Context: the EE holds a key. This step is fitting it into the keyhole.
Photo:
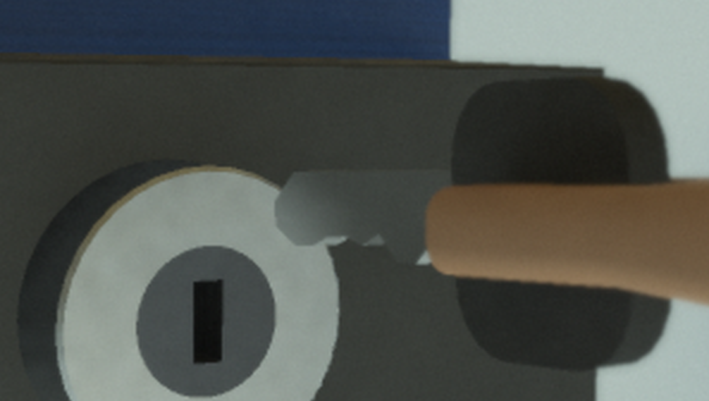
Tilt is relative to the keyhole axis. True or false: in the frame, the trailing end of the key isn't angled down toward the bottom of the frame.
True

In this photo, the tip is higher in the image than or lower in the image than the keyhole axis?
Higher
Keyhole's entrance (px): (207, 321)
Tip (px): (287, 212)
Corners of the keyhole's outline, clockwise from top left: (193, 281), (222, 279), (221, 361), (192, 364)
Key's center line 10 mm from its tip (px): (359, 215)
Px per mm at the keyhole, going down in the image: 12.5
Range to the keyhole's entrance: 15.6 cm
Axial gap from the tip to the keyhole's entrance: 10.3 mm
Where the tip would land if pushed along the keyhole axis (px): (223, 201)
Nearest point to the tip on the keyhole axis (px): (271, 339)
